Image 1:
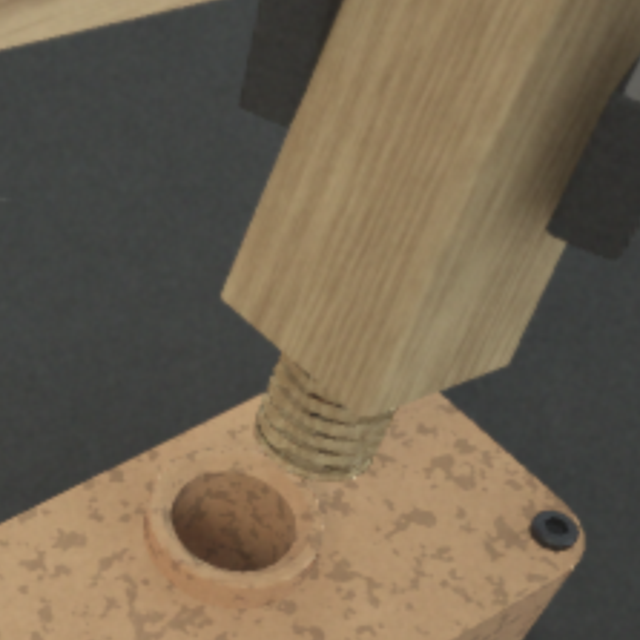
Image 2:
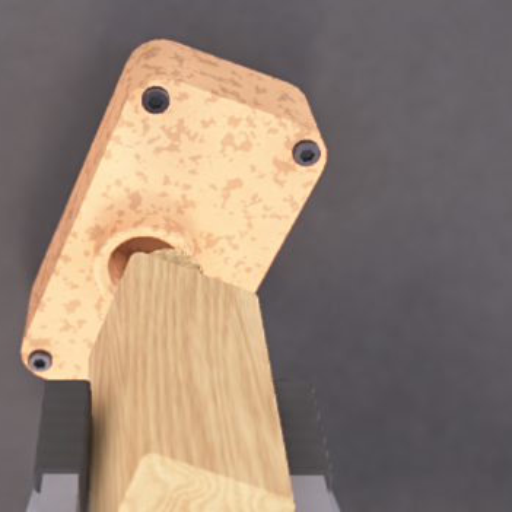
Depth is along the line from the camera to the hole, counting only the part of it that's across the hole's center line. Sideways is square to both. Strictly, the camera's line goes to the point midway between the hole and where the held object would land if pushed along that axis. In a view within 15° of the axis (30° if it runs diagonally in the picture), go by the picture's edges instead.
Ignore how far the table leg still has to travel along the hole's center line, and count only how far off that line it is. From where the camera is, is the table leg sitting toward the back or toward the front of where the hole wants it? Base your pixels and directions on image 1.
back
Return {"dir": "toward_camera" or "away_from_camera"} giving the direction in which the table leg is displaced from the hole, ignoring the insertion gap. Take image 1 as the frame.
{"dir": "away_from_camera"}
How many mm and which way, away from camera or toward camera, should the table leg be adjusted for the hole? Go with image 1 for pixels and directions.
5.5 mm toward the camera.
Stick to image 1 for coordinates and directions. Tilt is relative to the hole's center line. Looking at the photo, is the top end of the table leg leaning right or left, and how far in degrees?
Right, 3°
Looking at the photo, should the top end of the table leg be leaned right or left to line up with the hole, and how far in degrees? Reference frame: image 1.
Left, 3°
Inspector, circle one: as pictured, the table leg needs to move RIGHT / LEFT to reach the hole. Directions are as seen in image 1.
Left
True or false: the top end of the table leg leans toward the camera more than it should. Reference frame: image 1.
False
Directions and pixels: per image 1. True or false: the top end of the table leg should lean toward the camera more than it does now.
True
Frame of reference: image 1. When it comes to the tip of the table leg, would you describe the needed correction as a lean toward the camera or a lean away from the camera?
Away
